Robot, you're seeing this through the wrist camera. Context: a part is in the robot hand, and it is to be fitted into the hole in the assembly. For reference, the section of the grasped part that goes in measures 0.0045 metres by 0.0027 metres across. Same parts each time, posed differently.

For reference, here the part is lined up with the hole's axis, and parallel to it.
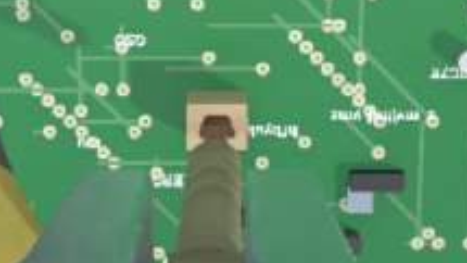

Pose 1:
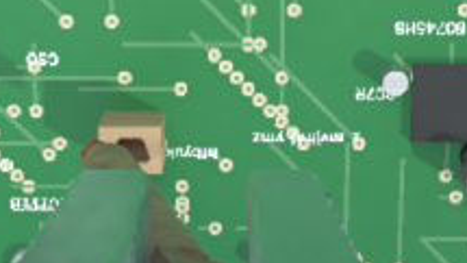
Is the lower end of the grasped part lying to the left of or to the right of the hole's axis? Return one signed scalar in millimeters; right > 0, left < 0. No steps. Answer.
-3.5
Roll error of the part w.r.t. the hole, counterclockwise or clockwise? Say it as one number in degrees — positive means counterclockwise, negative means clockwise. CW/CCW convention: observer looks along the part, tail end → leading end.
-21.6
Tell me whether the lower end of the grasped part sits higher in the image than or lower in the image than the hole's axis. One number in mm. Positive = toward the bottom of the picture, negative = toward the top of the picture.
-1.2

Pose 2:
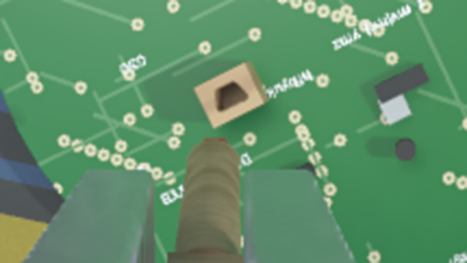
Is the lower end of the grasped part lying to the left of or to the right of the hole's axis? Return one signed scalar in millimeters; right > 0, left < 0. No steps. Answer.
0.9
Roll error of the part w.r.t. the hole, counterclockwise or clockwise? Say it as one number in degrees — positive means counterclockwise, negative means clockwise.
-29.1
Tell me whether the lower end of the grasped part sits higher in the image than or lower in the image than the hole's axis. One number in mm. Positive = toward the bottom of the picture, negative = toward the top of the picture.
5.1

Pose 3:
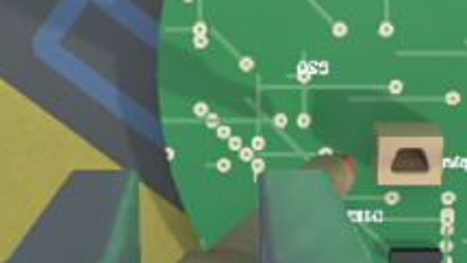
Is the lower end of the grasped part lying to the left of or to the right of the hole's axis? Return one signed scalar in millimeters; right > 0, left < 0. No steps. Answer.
-9.1
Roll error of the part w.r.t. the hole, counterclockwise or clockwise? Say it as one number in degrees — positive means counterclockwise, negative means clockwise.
-0.5
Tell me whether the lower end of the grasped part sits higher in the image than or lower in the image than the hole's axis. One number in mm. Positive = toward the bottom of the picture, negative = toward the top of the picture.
0.0

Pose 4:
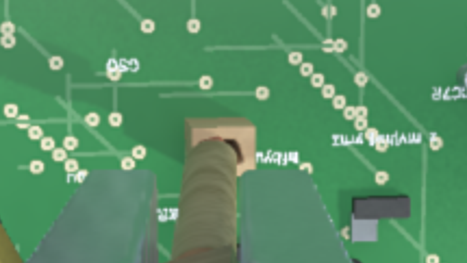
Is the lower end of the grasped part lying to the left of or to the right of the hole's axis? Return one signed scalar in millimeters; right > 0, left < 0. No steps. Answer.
-1.7
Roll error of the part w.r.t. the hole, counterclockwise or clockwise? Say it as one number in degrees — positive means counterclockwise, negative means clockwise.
16.6
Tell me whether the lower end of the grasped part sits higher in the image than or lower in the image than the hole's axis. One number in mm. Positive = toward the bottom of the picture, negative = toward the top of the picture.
-0.7

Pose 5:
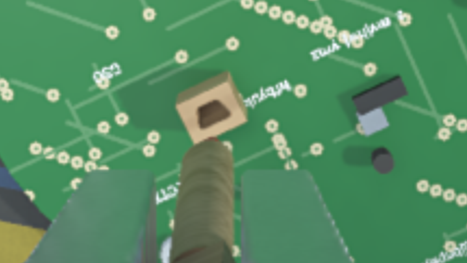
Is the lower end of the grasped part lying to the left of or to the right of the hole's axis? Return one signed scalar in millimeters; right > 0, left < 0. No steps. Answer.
0.0
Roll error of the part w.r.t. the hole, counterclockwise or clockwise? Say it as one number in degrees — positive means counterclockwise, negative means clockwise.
0.0
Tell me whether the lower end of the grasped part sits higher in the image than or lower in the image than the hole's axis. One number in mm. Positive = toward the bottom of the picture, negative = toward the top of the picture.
-0.1

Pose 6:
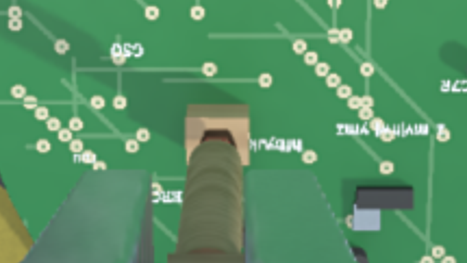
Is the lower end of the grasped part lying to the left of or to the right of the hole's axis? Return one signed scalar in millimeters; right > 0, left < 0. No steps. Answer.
-0.1
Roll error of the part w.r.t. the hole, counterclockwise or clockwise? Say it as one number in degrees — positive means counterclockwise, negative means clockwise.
0.0
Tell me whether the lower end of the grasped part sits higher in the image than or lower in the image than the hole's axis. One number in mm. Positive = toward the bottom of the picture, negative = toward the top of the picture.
0.0
